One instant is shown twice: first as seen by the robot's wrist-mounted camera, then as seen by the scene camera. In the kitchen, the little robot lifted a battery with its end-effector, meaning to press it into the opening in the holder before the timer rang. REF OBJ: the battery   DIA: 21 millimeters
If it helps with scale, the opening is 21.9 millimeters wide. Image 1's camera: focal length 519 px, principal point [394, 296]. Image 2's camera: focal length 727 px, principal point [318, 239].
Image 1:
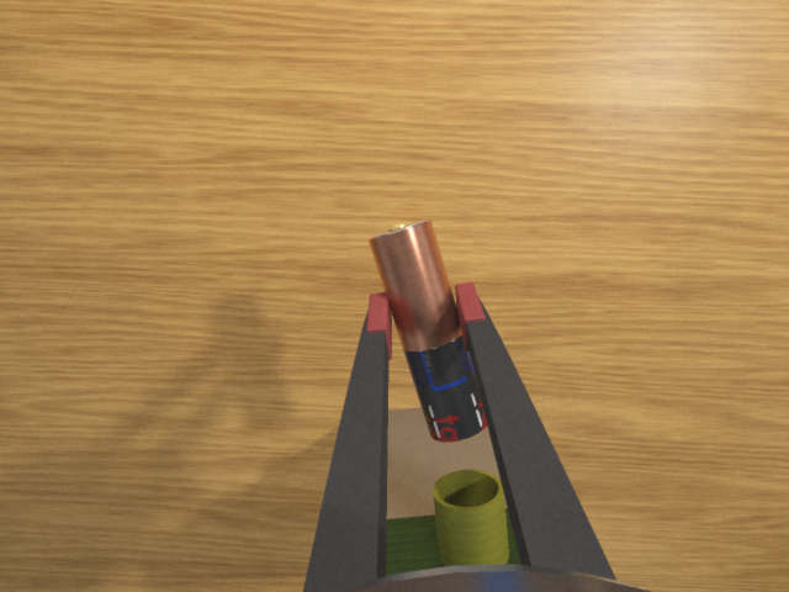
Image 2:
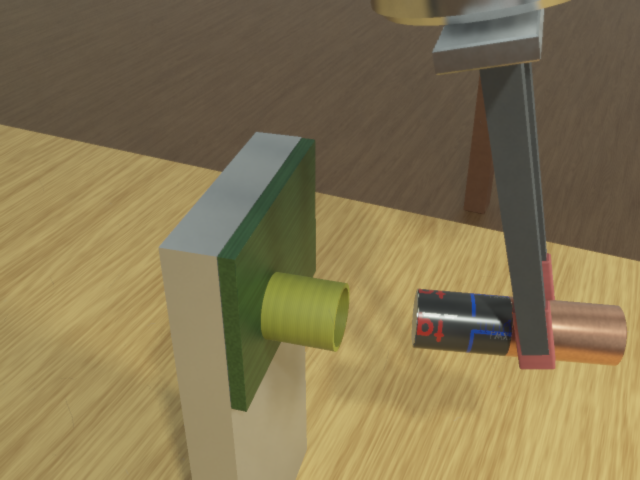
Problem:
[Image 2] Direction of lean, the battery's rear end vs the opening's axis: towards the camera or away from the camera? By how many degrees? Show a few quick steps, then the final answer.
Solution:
If it were straight, the battery would be seen about 85° from end-on
It's seen about 95° from end-on
Its rear end leans 95 - 85 = 10° away from the camera, so its tip points towards the camera
Answer: Away, 10 degrees

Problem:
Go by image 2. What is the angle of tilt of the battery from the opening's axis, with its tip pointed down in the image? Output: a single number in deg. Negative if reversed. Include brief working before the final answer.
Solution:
Tip at [414, 318]
50 mm back along its center line: [558, 330]
If it were straight, that would be at [561, 342]
The difference has a component of 11.9 px up in the image
At about 2.92 px/mm, that's 11.9 / 2.92 = 4.1 mm
Its rear end leans asin(4.1 / 50) = 5° that way, so its tip points down in the image
Answer: 5

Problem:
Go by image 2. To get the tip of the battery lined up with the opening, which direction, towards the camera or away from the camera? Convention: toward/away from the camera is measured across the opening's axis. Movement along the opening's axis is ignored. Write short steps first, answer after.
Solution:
Image 2: tip at [414, 318], opening at [341, 317]
Image 1: tip at [460, 427], opening at [467, 488]
Let g be the gap along the axis, d the offset away from image 2's camera, and s the offset downward in image 2
s ≈ -4.1 mm
In image 2 it looks 25.5 mm out along the axis: 0.98 g + 0.18 d = 25.5
In image 1 it looks -0.5 mm across the axis (right is positive): -0.81 d + 0.59 s = -0.5
Solving: g = 26.5 mm, d = -2.4 mm
Answer: Away
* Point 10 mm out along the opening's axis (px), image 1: [465, 463]
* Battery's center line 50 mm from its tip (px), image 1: [417, 288]
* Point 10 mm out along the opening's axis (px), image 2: [368, 321]
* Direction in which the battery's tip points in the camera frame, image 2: [-1.00, -0.08, 0.06]
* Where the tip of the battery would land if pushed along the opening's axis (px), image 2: [342, 305]
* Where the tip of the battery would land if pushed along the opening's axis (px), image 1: [467, 496]

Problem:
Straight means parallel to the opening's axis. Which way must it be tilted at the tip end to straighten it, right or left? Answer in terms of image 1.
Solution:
left

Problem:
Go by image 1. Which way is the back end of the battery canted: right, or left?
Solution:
It's canted left.
